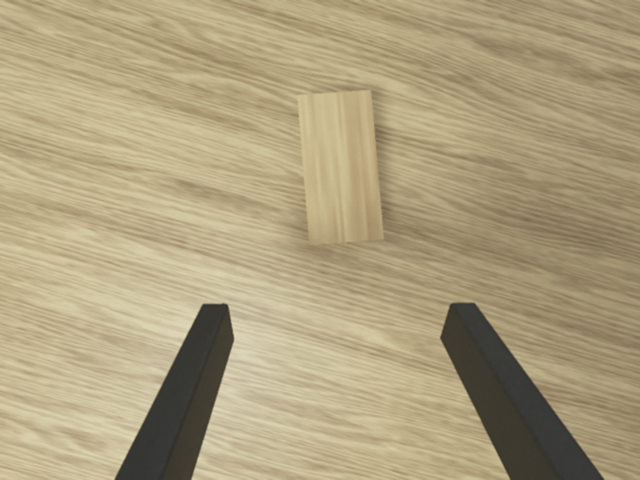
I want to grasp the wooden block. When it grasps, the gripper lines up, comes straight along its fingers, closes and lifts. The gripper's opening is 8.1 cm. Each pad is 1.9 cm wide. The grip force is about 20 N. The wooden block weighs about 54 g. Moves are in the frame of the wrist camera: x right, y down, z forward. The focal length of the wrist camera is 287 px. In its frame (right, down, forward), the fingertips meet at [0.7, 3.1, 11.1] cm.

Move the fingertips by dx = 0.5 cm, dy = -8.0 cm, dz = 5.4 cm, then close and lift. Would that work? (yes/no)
yes

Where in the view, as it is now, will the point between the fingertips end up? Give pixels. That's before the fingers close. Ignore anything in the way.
[341, 153]

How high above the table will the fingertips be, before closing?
2.0 cm

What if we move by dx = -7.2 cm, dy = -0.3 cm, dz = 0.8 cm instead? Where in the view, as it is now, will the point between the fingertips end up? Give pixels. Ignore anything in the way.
[162, 306]

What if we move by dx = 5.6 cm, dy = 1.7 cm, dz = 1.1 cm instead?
[469, 352]

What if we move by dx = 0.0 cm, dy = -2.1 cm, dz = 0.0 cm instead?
[338, 264]

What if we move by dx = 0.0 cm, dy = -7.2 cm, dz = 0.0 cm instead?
[338, 133]

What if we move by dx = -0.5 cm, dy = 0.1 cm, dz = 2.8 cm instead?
[324, 304]

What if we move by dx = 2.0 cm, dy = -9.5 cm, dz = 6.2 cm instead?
[365, 133]

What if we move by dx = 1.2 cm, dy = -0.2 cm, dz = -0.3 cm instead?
[371, 315]

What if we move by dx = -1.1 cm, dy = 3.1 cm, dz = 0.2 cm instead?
[310, 397]
